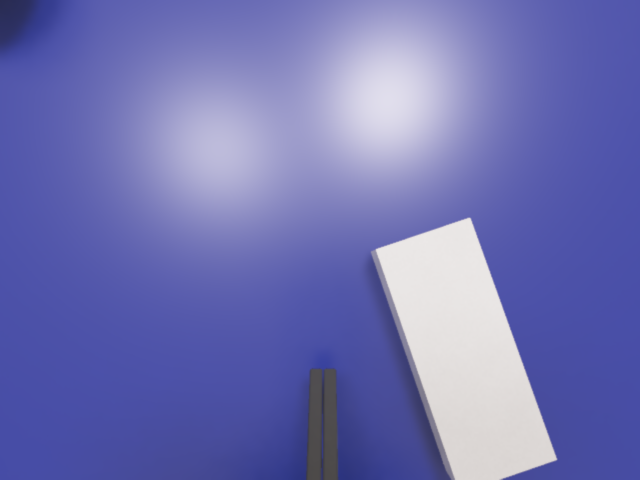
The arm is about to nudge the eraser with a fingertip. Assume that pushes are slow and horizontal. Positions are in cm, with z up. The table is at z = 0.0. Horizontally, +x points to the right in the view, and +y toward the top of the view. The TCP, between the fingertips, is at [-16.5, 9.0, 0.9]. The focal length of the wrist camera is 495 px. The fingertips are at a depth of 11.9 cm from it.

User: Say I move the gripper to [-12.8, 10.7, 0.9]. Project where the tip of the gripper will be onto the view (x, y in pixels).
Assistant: [475, 312]

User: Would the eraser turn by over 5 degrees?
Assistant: Yes
